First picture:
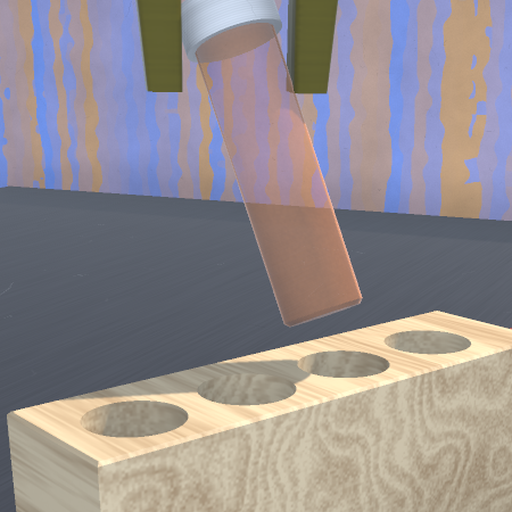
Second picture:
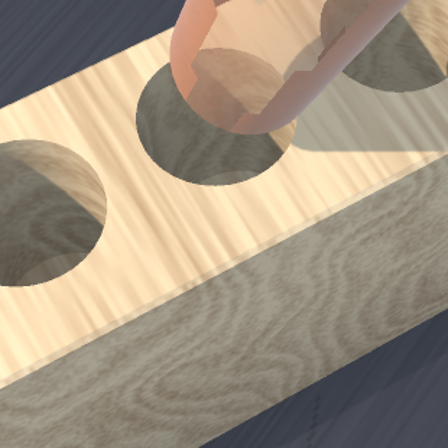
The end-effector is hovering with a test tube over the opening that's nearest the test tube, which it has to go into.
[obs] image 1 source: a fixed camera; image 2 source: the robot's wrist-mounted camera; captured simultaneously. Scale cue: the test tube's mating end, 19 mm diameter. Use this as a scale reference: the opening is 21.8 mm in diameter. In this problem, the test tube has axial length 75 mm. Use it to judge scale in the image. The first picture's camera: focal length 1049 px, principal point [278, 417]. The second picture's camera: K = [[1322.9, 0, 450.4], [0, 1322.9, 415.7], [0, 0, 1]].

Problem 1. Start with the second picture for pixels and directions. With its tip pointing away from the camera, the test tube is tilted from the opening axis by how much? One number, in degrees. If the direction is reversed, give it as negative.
22
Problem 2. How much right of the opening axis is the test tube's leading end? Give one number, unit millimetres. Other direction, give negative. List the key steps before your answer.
Tip at [243, 62], opening at [216, 115]
Gap along the axis ≈ 12.0 mm
Pushed straight in, it lands at [251, 114]
Its miss has a component of 34.7 px right
Scale that way ≈ 7.41 px/mm
Offset = 34.7 / 7.41 = 4.7 mm
=> 4.7
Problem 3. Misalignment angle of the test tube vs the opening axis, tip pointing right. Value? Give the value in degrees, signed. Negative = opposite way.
-12
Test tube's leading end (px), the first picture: [324, 315]
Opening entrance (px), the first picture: [343, 363]
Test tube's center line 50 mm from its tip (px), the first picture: [256, 106]
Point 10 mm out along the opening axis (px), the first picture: [344, 322]
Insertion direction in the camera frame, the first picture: [0.00, 0.94, 0.34]
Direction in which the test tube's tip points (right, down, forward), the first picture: [0.31, 0.95, 0.05]
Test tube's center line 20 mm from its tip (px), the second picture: [275, 16]
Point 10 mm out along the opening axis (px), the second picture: [208, 72]
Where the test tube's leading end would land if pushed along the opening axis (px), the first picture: [323, 365]
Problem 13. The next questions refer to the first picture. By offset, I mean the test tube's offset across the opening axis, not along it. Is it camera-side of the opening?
Yes.
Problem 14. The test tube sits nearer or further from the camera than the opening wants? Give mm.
Nearer, 1.2 mm.
